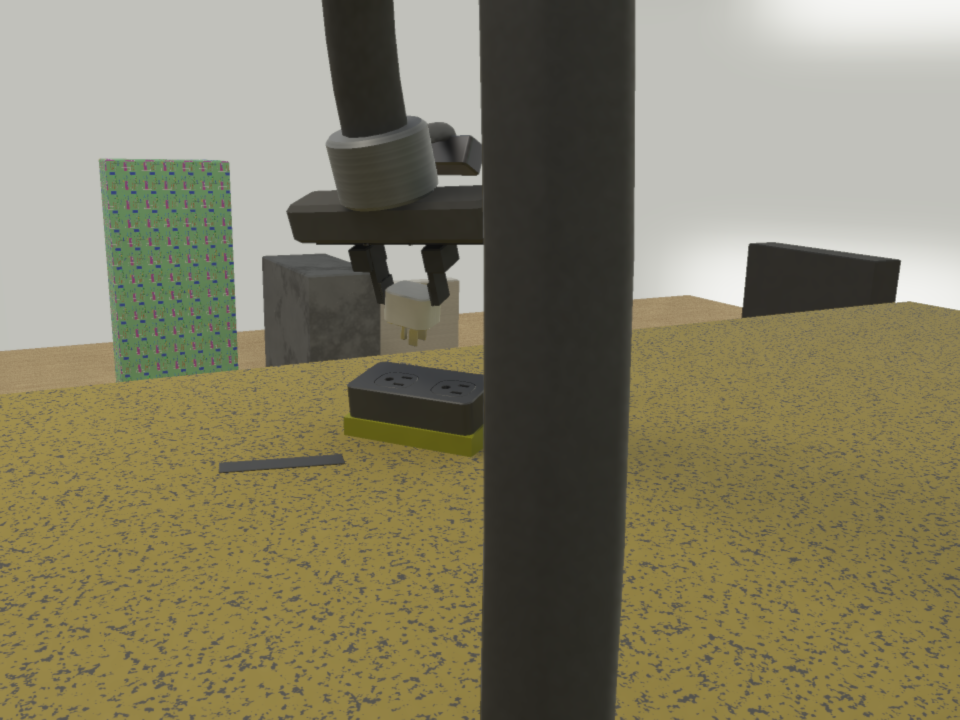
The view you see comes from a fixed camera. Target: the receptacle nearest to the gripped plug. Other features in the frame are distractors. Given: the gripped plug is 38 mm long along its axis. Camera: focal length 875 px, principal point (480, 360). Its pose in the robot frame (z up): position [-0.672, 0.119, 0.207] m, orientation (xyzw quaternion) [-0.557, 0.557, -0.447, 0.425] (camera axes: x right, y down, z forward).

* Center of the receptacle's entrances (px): (396, 380)
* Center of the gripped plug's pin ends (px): (410, 340)
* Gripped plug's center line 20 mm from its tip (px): (412, 314)
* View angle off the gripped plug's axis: 66°
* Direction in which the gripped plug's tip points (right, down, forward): [-0.09, 0.90, 0.42]
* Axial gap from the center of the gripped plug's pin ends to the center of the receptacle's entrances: 30 mm
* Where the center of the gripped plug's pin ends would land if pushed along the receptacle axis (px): (413, 380)
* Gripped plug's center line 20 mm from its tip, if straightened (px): (409, 313)
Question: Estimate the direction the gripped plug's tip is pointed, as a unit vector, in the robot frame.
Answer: [0.20, 0.06, -0.98]
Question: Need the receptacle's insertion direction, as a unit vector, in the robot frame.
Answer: [0.13, -0.06, -0.99]
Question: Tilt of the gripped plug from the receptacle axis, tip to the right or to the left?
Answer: Left
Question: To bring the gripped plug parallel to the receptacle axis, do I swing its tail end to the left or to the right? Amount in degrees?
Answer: 6° left
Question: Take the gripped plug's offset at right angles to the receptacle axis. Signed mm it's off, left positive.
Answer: -12 mm
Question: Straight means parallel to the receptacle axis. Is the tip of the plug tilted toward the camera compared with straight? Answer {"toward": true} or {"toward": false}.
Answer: {"toward": false}
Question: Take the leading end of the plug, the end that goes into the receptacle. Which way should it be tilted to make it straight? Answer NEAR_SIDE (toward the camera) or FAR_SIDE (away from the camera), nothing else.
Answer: NEAR_SIDE
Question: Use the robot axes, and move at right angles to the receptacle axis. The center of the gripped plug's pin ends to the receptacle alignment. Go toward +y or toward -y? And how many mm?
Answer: 12 mm +y
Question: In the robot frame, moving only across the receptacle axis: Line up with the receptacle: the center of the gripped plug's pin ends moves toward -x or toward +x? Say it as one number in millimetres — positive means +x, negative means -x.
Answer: 1
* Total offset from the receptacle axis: 12 mm
